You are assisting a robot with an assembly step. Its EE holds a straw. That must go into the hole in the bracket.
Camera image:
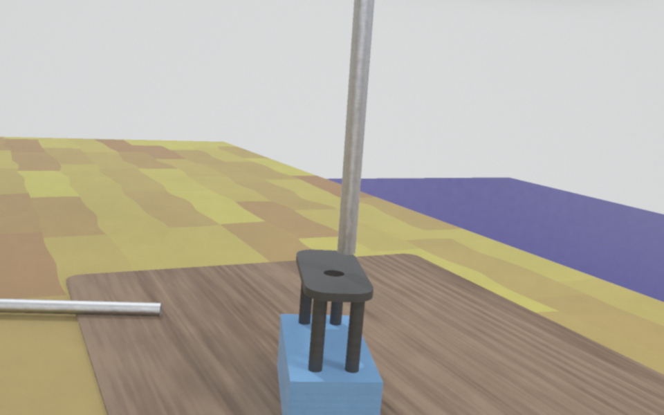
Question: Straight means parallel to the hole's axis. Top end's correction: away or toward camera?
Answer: away
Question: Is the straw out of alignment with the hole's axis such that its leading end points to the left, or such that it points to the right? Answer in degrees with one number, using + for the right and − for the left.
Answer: 1
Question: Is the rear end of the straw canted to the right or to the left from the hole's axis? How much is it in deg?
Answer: 1° left
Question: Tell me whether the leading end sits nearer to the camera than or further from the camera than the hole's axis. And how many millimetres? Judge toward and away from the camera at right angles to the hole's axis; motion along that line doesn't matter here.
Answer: 1.8 mm further
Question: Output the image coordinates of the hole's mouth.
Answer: (333, 273)
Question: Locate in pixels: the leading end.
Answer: (346, 251)
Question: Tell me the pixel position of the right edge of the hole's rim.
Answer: (344, 274)
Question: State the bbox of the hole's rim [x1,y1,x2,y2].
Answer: [323, 270, 344, 276]
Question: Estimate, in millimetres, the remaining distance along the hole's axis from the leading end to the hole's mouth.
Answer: 8.1 mm
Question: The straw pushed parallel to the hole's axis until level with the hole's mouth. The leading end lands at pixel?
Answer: (344, 272)
